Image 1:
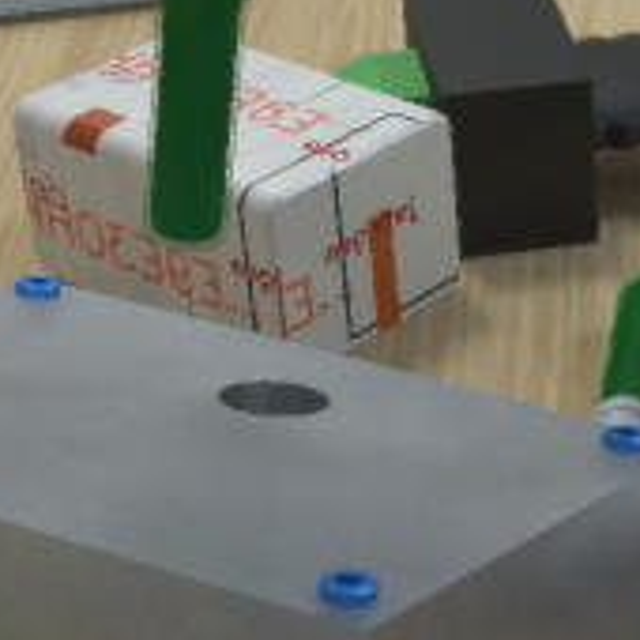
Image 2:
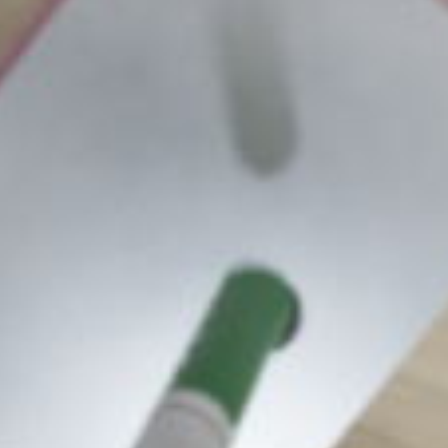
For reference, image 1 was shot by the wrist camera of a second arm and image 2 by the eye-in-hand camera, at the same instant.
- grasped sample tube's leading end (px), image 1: [184, 235]
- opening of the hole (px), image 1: [274, 398]
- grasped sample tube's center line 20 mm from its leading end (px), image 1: [198, 58]
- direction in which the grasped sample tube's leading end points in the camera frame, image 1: [-0.16, 0.87, 0.46]
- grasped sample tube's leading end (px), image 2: [257, 291]
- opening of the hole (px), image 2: [258, 312]
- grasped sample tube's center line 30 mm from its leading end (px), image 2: [200, 410]
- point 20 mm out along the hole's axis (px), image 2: [254, 380]
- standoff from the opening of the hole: 17.8 mm
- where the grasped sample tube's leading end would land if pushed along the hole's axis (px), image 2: [261, 239]
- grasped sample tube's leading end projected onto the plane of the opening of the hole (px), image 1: [177, 393]
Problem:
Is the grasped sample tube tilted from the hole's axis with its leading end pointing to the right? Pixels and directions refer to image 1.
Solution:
no
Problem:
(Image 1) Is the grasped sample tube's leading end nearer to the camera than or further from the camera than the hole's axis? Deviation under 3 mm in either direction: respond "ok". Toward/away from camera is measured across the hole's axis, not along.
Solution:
ok
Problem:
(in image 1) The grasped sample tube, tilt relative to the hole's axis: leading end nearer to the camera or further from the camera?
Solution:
further
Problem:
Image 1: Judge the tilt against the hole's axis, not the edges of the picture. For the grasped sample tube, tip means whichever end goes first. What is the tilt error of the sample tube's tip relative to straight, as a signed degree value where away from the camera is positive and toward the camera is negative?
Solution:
+10°
